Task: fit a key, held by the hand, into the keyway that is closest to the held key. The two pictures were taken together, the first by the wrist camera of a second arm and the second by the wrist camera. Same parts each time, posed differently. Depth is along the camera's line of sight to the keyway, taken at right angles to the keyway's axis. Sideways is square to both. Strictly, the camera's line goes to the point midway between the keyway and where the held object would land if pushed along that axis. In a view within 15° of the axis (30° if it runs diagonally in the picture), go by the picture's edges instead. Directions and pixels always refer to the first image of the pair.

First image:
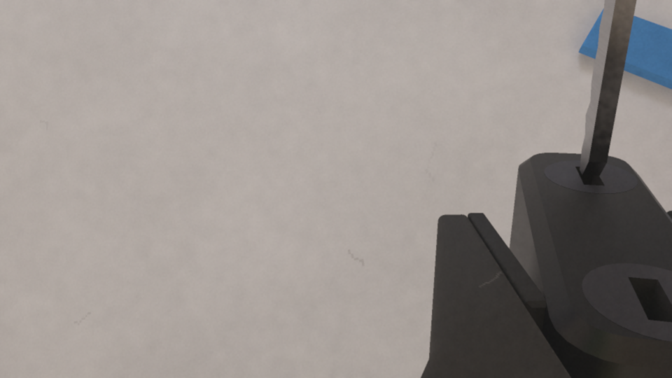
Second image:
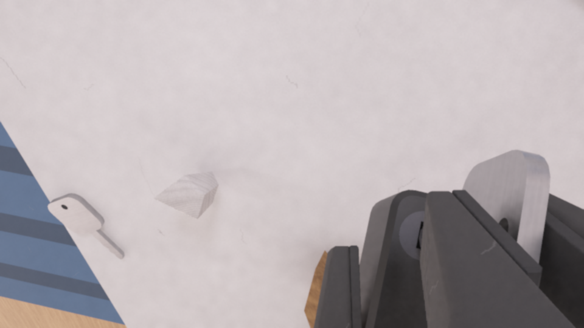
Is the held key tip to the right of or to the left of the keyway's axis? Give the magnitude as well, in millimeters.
0.0 mm
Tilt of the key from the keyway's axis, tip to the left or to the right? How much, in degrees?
0.1 deg right
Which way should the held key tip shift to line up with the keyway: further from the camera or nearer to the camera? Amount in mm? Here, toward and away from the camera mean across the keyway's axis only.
0.2 mm nearer
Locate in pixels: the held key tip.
x=589, y=172
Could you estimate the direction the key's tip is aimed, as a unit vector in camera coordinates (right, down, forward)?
[0.04, 0.91, 0.41]
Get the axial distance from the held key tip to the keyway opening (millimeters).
0.5

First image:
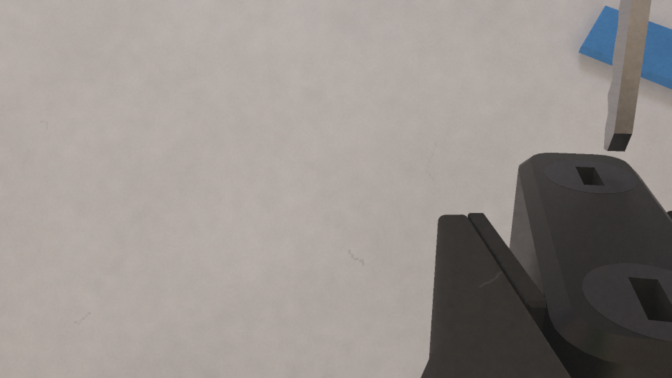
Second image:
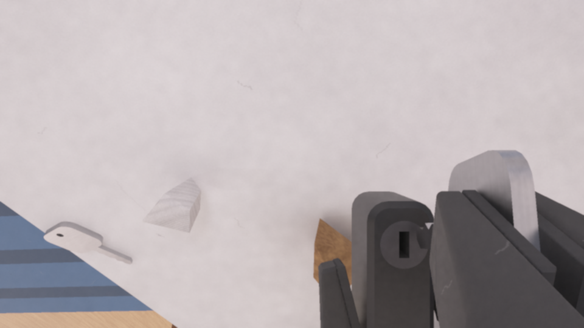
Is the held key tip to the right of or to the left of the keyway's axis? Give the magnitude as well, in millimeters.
2.7 mm right
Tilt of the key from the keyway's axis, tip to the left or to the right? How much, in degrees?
2.5 deg right
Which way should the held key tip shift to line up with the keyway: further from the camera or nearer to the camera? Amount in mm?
4.0 mm nearer
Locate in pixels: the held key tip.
x=614, y=150
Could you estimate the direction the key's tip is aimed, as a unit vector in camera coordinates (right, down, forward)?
[-0.01, 0.97, 0.24]
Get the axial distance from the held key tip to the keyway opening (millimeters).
3.1
